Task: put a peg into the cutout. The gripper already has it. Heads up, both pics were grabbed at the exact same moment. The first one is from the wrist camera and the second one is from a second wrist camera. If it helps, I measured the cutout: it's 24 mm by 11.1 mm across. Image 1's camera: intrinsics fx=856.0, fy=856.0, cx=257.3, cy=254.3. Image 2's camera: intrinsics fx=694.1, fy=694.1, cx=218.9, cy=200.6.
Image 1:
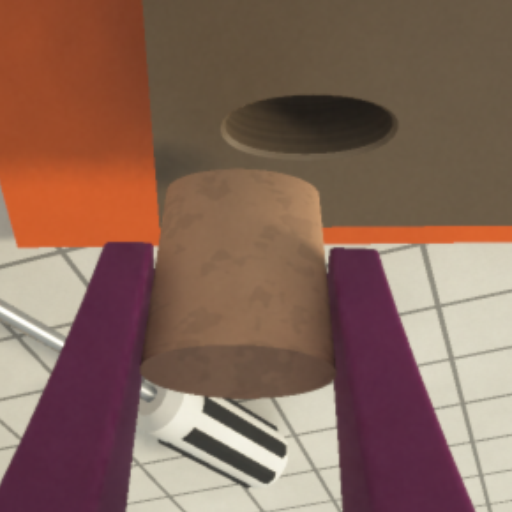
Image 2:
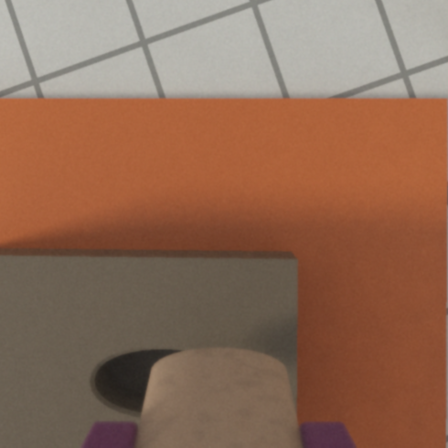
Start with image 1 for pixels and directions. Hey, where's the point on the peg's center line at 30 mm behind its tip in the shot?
[238, 346]
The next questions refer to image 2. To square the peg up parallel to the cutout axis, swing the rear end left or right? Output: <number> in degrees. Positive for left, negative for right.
+3
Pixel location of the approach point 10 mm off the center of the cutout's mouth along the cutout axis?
[155, 399]
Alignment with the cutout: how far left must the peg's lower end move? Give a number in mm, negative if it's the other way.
+9.7
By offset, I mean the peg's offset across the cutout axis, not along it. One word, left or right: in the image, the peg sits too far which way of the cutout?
right
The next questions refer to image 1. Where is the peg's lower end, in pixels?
[242, 194]
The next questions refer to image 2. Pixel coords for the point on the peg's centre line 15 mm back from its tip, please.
[218, 422]
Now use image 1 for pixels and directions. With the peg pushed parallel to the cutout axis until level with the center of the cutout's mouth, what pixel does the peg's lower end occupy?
[240, 149]
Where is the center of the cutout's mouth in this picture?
[309, 128]
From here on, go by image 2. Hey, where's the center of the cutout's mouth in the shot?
[164, 382]
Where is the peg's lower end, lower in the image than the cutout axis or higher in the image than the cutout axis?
Higher
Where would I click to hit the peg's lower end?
[218, 372]
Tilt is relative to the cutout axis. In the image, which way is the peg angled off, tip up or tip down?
Tip up
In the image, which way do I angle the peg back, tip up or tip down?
Tip down
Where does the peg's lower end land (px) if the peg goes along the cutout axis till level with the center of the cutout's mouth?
[221, 360]
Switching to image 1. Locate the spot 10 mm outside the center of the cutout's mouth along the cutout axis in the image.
[316, 178]
